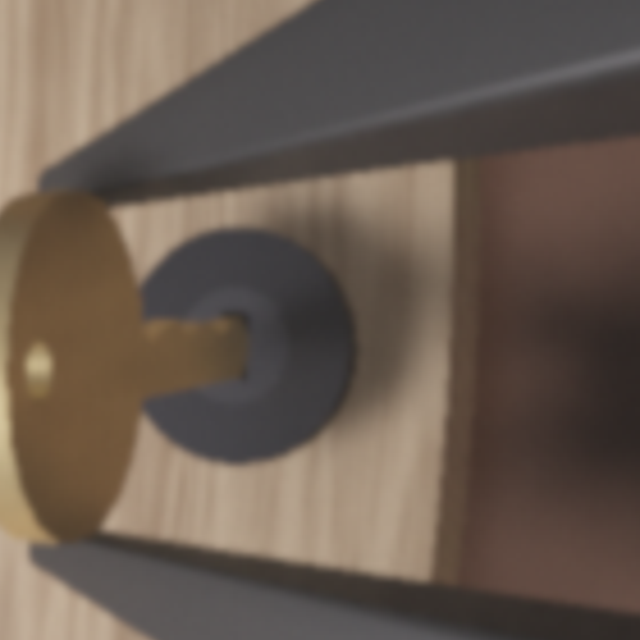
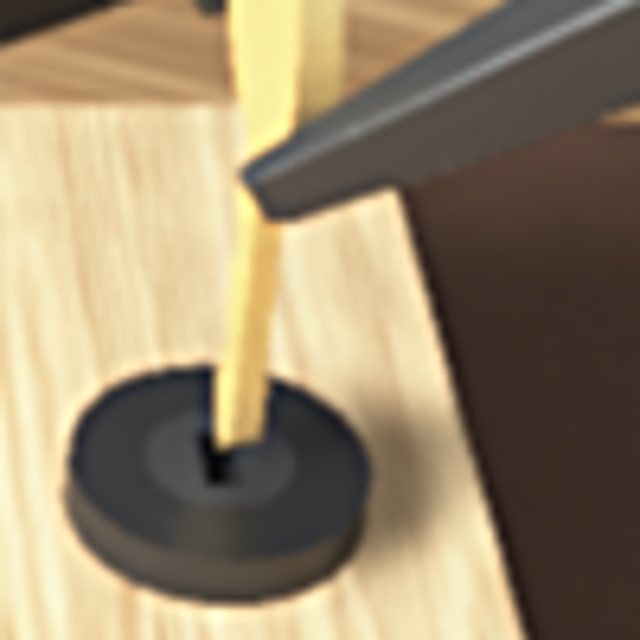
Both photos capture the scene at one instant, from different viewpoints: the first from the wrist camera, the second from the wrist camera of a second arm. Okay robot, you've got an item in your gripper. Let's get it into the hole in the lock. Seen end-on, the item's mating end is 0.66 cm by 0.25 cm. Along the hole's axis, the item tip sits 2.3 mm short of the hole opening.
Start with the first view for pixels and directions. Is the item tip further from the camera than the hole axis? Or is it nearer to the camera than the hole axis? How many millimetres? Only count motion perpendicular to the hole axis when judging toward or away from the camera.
nearer, 1.1 mm
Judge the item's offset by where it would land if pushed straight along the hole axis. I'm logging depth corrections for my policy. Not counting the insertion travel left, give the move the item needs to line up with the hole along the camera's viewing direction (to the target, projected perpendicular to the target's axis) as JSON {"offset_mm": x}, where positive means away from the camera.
{"offset_mm": 1.1}
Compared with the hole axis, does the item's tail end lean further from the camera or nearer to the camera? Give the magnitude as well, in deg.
further, 1.0 degrees
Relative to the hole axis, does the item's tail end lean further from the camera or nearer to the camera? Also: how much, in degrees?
further, 1.0 degrees
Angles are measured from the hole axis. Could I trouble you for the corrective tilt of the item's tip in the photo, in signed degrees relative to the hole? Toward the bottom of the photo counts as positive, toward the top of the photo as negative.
+3.9°
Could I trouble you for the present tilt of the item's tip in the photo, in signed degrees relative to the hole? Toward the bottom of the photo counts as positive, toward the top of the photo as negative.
-3.9°
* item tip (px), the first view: (238, 345)
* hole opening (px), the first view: (234, 345)
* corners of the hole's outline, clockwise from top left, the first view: (221, 310), (249, 312), (246, 380), (218, 378)
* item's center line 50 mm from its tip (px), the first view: (45, 368)
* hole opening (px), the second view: (219, 459)
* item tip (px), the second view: (234, 438)
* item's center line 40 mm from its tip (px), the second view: (275, 69)
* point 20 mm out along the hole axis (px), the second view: (241, 273)
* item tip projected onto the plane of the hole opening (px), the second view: (232, 458)
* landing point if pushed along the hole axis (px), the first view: (243, 345)
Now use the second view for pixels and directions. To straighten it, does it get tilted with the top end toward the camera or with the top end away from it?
Top away
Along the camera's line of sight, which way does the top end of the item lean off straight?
Toward the camera
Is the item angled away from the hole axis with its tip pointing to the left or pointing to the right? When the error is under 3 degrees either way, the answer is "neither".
neither
